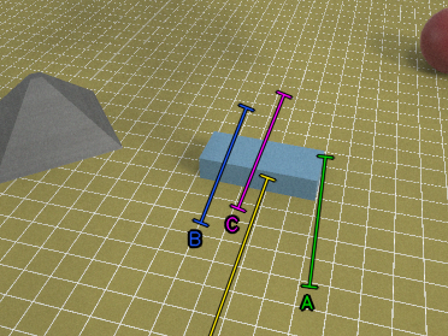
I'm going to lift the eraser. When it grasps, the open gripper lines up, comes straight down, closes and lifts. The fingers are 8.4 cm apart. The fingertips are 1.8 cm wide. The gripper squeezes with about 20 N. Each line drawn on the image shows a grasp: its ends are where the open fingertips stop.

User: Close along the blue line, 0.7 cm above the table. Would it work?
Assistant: Yes.
